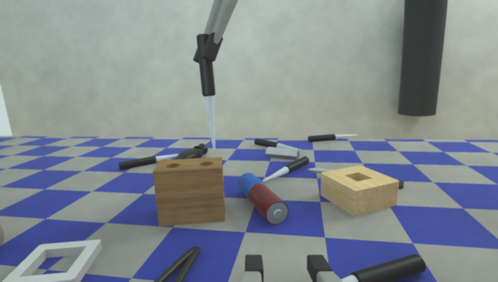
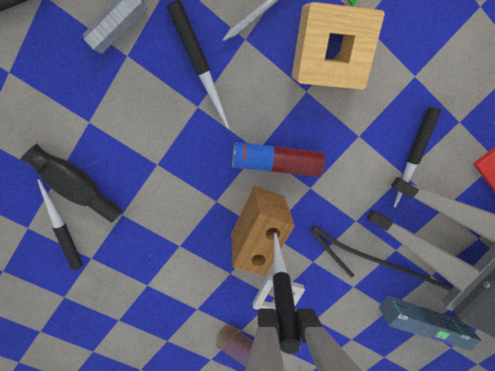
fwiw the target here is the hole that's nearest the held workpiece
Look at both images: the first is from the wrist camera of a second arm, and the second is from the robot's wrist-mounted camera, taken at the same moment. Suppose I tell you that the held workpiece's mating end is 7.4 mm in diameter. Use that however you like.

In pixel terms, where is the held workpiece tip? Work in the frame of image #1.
(214, 149)
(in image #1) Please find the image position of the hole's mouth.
(206, 163)
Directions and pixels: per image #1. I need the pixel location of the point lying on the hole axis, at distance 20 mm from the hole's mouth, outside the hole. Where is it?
(204, 137)
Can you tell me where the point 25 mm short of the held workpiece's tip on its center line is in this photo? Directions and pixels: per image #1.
(211, 116)
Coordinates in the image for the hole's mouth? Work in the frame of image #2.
(272, 233)
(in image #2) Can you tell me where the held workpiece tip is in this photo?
(275, 233)
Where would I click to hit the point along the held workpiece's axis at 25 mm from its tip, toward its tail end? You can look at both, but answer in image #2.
(278, 259)
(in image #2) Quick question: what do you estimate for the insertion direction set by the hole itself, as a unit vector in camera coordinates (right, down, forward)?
[-0.07, -0.44, 0.89]
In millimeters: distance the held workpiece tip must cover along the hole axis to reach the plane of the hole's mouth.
9.8 mm
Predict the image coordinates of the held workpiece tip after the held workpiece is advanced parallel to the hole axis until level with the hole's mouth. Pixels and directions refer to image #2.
(273, 225)
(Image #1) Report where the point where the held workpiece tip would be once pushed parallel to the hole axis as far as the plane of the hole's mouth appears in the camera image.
(215, 162)
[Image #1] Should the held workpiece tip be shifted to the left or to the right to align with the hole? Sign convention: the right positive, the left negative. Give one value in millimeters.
-6.6
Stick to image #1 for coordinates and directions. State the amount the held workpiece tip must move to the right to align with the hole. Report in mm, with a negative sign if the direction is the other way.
-6.6
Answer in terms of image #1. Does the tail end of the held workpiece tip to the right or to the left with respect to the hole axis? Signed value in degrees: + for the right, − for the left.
-2
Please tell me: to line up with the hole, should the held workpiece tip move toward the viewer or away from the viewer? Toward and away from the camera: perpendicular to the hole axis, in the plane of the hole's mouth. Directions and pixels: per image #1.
toward
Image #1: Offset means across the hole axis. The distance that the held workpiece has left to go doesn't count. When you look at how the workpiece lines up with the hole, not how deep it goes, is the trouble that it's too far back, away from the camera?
Yes
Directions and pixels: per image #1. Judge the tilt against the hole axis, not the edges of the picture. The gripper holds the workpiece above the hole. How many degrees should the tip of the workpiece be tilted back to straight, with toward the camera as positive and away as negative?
-3°
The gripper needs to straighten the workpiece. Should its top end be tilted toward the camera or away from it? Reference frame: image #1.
toward
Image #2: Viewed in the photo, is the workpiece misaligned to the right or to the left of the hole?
Right
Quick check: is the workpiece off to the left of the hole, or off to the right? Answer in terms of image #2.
It's off to the right.
